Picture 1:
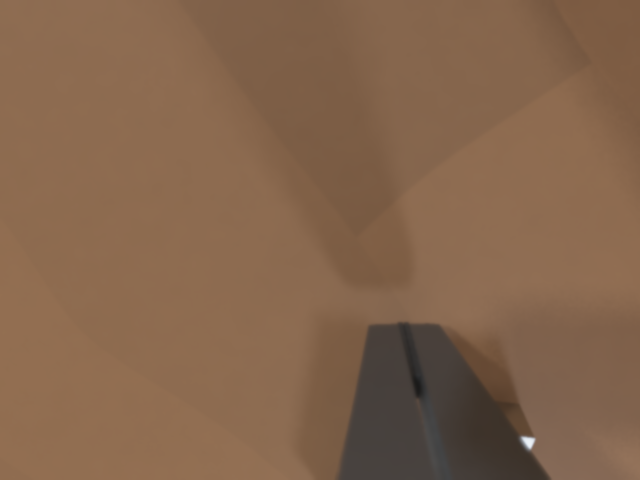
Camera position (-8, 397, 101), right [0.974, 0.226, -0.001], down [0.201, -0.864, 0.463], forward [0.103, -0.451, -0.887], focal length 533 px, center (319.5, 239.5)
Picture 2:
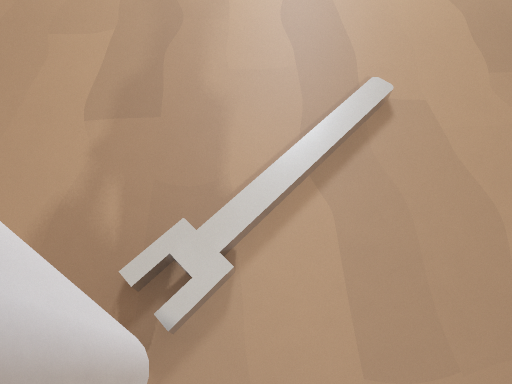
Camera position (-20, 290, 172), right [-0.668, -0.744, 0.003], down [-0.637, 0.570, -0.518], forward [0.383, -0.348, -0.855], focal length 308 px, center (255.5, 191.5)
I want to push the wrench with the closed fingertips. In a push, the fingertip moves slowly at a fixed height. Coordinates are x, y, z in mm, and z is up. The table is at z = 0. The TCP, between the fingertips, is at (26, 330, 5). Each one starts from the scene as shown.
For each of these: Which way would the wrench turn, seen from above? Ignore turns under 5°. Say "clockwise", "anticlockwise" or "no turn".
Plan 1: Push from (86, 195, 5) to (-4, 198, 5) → clockwise
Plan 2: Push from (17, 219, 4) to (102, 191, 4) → clockwise
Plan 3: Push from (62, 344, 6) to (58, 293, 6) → no turn
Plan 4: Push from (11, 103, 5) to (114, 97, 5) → anticlockwise
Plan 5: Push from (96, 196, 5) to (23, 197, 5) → clockwise
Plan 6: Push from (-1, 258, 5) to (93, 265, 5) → clockwise
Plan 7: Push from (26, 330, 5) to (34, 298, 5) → no turn
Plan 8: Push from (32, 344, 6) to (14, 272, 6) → anticlockwise
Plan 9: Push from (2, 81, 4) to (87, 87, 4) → anticlockwise
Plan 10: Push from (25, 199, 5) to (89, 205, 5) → anticlockwise
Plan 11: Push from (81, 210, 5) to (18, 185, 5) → clockwise
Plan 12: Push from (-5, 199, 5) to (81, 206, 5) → anticlockwise
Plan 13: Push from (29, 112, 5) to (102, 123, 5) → anticlockwise
